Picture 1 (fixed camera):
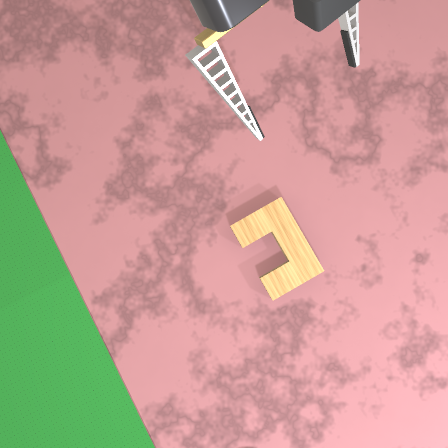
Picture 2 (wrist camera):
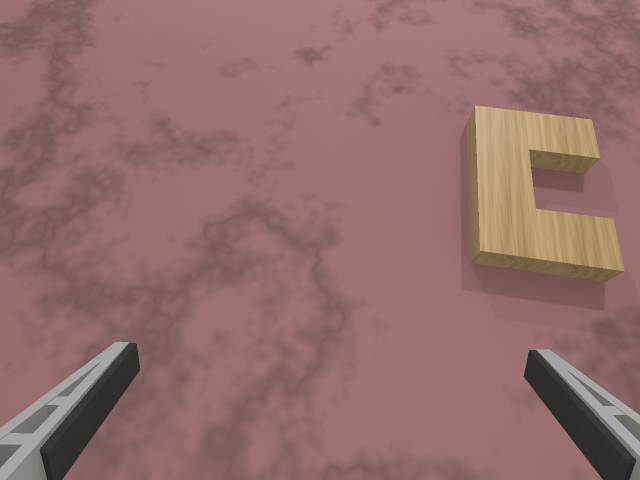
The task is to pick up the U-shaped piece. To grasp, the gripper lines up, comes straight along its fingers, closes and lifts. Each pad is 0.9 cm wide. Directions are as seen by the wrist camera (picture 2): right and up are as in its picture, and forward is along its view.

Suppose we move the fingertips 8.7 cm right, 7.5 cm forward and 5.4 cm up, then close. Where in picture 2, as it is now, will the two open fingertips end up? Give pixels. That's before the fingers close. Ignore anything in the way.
(404, 190) and (630, 195)

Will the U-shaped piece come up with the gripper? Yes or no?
No

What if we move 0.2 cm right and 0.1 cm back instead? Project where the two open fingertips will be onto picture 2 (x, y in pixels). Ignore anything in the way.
(147, 356) and (536, 363)

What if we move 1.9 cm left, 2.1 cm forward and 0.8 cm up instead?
(108, 311) and (431, 317)

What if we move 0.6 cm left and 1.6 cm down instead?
(116, 415) and (502, 422)
